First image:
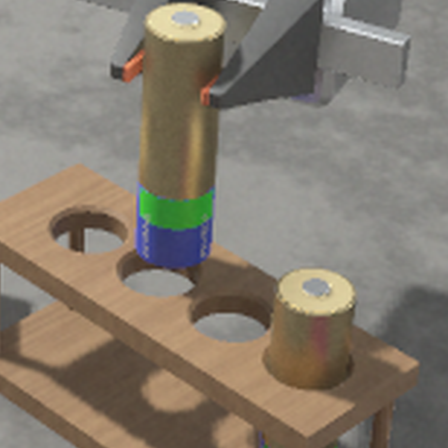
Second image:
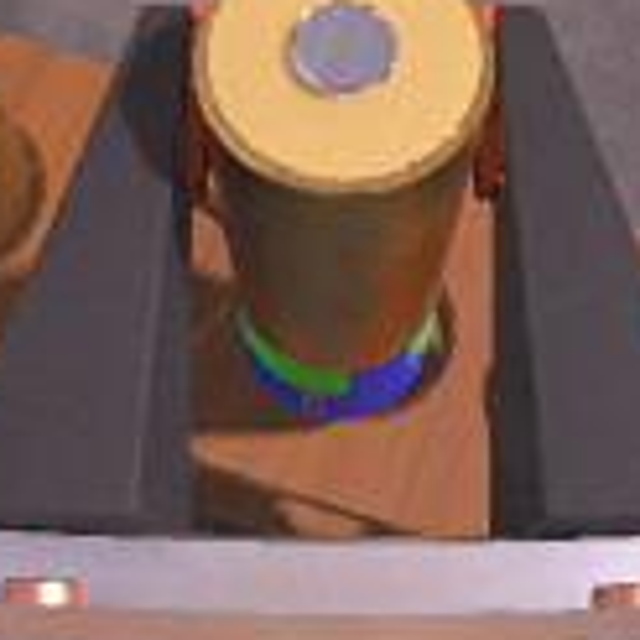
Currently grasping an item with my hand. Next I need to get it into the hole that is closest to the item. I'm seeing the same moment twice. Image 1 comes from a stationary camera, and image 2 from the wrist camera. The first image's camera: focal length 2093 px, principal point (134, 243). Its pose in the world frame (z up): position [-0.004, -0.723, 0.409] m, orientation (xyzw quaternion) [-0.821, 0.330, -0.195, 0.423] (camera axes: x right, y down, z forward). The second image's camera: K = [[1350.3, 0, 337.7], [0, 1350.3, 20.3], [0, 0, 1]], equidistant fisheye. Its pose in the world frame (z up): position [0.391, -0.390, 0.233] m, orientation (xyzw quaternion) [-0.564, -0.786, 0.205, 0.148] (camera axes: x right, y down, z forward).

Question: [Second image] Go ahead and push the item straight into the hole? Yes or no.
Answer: No. Move the item 2.5 mm right and 2.8 mm farther from the camera. Then push it straight in.
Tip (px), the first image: (173, 247)
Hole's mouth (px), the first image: (159, 270)
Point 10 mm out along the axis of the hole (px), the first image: (160, 241)
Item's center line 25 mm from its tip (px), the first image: (177, 170)
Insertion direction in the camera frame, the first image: [-0.04, 0.82, 0.57]
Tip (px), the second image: (335, 332)
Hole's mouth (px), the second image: (357, 327)
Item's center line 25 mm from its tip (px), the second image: (337, 263)
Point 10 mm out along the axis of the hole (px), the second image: (358, 303)
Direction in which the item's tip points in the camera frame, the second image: [-0.01, 0.49, 0.87]
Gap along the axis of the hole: 7.2 mm
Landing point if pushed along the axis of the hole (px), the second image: (335, 348)
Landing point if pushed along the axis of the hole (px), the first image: (171, 268)

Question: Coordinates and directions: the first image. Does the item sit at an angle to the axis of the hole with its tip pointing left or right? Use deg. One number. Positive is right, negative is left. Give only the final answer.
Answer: 0
